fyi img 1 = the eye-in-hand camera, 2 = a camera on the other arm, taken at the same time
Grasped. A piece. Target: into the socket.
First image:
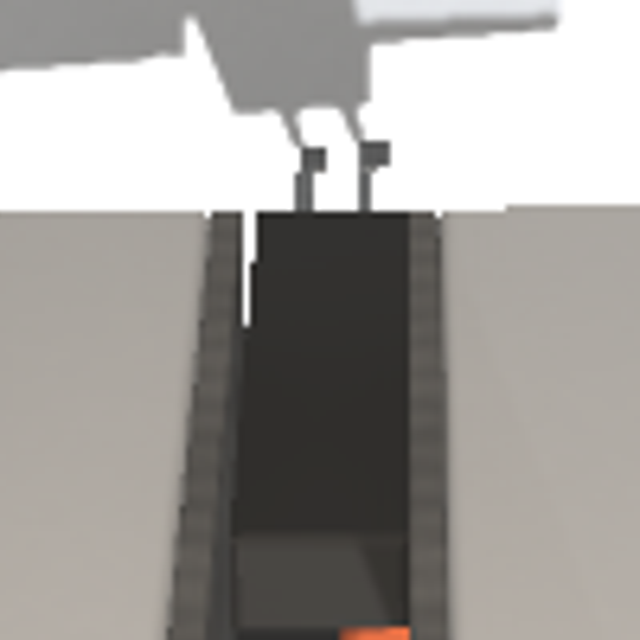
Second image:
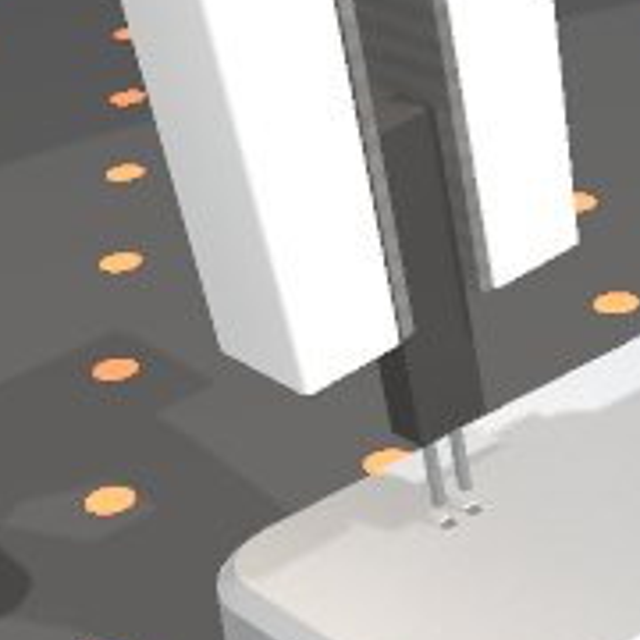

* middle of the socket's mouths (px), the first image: (343, 157)
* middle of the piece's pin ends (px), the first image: (334, 177)
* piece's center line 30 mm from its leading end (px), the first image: (320, 566)
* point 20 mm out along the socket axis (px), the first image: (380, 392)
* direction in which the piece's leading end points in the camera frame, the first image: [0.00, -0.25, 0.97]
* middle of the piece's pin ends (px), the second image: (452, 496)
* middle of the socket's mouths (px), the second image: (460, 515)
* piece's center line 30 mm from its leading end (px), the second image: (385, 131)
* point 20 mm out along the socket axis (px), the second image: (435, 275)
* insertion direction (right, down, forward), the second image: [0.10, 0.86, 0.50]
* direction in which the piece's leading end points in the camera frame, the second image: [0.16, 0.83, 0.53]
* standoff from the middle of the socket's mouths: 1.9 mm
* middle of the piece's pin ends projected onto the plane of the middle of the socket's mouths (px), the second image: (454, 518)
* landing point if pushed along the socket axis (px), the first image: (331, 157)
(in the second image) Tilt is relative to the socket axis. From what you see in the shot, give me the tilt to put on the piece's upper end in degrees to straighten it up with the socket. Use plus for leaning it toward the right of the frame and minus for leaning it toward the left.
4°
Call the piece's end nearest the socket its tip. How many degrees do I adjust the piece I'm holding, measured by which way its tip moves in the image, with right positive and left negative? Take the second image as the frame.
-4°
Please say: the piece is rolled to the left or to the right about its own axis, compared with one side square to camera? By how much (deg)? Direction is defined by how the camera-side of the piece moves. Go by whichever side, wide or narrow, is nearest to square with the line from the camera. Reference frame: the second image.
Unclear from this view: somewhere between 17° right and 52° right. I'd look again from closer, or from another side.
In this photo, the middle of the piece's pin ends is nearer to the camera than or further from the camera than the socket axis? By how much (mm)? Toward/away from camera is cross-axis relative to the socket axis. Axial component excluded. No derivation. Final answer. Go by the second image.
nearer, 0.3 mm
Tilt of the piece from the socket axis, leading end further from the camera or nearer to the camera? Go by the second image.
further
